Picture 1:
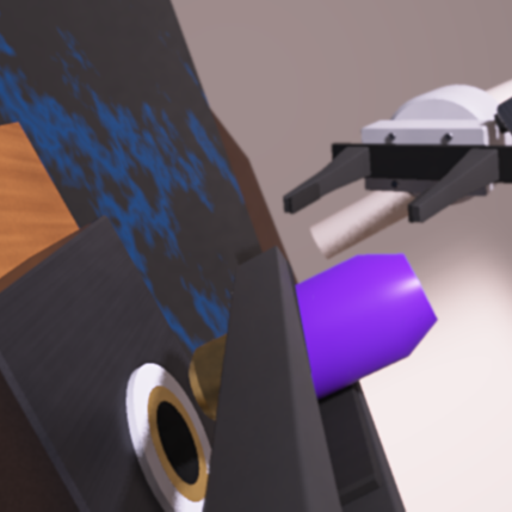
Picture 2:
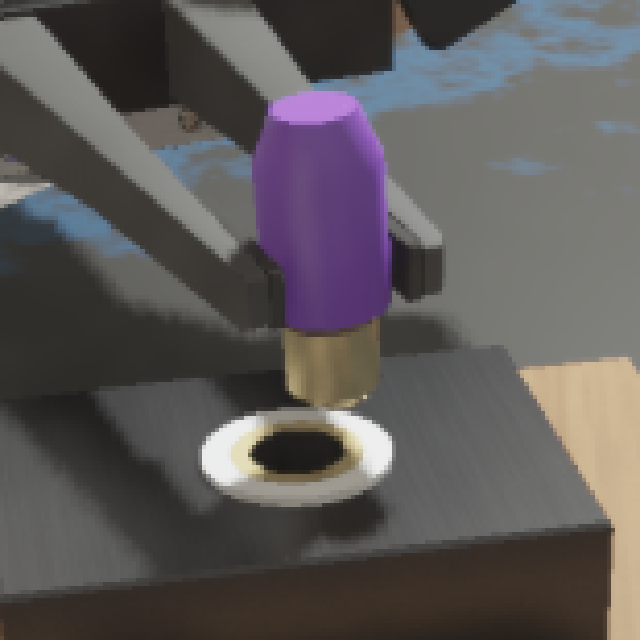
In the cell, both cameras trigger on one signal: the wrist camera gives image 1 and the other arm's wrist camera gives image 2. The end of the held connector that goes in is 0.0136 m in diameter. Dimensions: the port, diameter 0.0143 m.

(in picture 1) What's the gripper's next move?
Swing the held connector's tail end 2 degrees toward the top of the picture, pivoting on its tip. Move the held connector 0.55 cm toward the bottom of the picture and 0.22 cm away from the viewer. Then push it straight in.
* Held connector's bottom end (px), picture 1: (202, 390)
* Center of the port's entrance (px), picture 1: (178, 441)
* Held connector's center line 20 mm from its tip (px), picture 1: (305, 341)
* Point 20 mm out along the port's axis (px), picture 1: (277, 390)
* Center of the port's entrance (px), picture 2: (296, 451)
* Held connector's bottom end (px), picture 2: (334, 393)
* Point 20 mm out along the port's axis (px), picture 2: (291, 322)
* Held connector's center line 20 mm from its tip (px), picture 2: (325, 262)
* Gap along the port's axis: 0.84 cm
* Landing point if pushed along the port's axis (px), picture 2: (336, 446)
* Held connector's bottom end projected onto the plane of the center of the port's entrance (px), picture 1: (161, 412)

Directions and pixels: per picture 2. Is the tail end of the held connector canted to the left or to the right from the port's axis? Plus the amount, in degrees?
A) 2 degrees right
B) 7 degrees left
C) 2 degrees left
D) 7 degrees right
C

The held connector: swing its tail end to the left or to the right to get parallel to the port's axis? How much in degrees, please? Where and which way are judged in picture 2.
2 degrees right
